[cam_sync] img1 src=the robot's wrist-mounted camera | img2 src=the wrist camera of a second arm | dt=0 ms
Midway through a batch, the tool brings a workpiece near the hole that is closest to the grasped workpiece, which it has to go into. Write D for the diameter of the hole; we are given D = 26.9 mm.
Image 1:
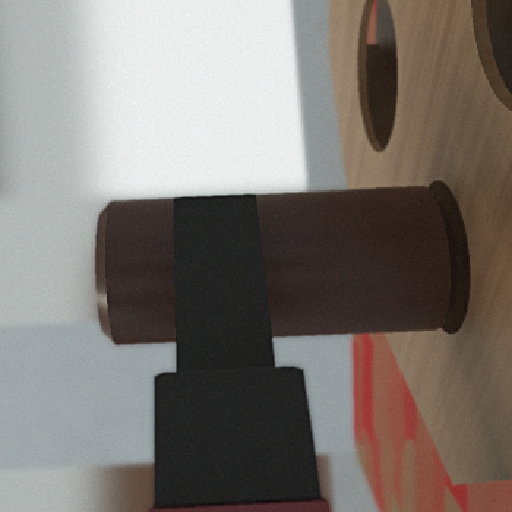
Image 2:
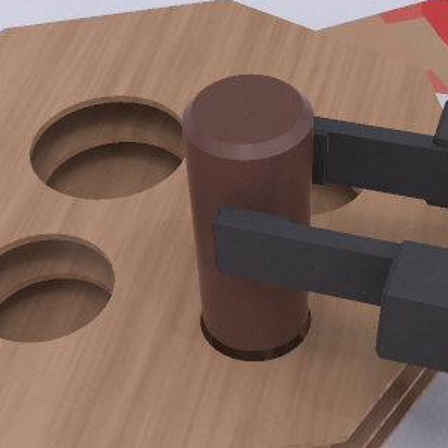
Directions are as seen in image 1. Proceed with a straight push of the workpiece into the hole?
Yes. It's lined up and straight, so slide it straight in.
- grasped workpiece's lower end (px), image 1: (436, 256)
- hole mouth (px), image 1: (441, 256)
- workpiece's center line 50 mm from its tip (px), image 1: (153, 270)
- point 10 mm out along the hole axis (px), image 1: (385, 258)
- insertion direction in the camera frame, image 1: [1.00, -0.05, 0.01]
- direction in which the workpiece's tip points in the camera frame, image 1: [1.00, -0.05, 0.01]
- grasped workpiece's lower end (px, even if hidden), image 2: (255, 316)
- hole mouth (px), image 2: (255, 318)
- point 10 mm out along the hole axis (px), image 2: (254, 289)
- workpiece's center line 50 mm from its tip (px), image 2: (248, 146)
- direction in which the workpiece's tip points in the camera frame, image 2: [0.05, 0.57, 0.82]
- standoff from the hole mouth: 0.9 mm
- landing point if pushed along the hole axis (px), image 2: (255, 318)
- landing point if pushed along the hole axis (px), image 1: (441, 256)
